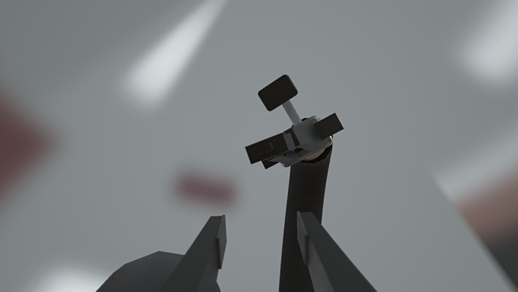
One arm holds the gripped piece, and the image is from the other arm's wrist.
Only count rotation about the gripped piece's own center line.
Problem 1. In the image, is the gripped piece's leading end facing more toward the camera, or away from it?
toward

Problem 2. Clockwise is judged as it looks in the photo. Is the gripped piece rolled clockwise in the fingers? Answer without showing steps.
yes
